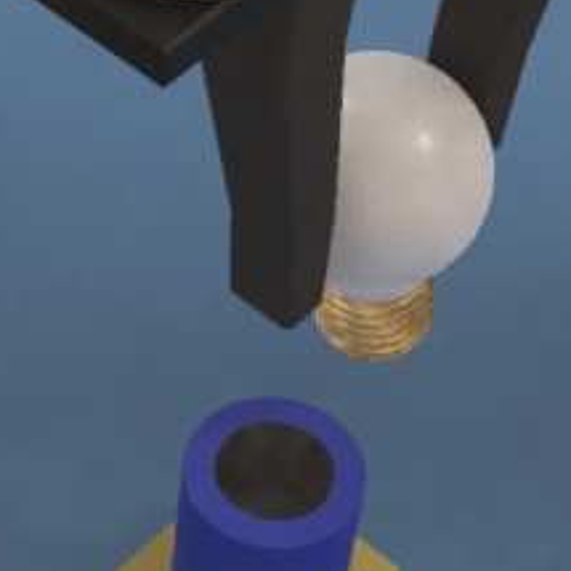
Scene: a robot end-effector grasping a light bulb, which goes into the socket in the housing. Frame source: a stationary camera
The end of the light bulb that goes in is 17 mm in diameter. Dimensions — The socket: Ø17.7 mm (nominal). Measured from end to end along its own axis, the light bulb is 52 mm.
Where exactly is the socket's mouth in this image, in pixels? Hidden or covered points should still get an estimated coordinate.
[274, 470]
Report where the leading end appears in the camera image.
[374, 312]
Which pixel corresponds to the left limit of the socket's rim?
[215, 460]
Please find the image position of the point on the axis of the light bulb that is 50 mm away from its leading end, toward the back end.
[373, 111]
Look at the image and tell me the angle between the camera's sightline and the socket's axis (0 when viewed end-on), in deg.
36 deg
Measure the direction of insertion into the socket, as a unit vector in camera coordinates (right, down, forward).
[-0.08, 0.62, 0.78]
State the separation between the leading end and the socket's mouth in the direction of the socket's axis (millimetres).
22.3 mm
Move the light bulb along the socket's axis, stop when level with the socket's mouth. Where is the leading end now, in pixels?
[356, 406]
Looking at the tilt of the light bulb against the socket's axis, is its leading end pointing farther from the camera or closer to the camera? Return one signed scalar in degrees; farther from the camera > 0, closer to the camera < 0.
+9
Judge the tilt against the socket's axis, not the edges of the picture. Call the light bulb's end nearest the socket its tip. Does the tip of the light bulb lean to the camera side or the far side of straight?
It leans to the far side, by 9°.
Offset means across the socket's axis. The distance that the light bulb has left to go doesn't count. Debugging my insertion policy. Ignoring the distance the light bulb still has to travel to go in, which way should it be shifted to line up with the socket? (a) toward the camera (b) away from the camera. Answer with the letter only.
a
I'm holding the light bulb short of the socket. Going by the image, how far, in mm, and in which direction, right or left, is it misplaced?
10.3 mm, right
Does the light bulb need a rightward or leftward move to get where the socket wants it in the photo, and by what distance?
Leftward, 10.3 mm
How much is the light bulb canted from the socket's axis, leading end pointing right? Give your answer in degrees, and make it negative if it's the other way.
+6
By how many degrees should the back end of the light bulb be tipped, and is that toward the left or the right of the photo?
6°, toward the right.
